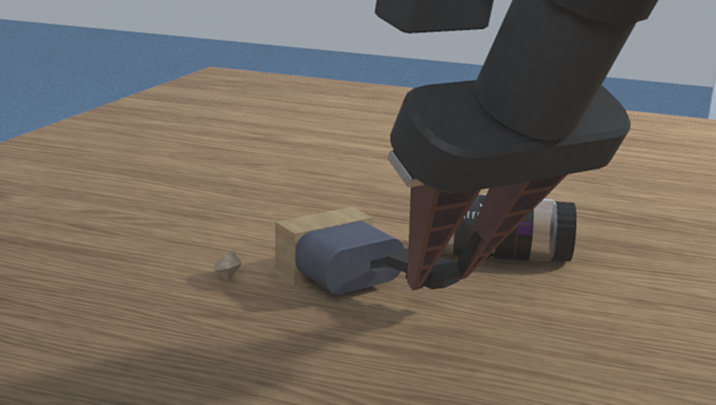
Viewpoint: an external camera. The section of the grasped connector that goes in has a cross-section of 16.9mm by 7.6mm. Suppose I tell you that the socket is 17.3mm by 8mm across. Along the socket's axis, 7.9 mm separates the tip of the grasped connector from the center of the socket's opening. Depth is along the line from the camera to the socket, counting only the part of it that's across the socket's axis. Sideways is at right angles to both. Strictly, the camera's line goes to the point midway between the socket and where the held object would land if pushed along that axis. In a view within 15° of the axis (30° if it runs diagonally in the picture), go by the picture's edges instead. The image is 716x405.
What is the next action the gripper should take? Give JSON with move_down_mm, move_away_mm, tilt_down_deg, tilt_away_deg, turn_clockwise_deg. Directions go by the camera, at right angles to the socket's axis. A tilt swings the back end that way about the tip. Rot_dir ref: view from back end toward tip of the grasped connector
{"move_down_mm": 7.2, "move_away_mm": 0.2, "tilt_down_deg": 7, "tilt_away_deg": -10, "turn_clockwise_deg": 0}
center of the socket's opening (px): (381, 264)
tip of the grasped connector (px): (395, 257)
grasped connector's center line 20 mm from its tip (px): (421, 267)
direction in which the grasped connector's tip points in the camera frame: [-0.73, -0.24, 0.64]
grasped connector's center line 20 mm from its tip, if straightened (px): (416, 269)
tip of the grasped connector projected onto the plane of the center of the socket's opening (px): (387, 253)
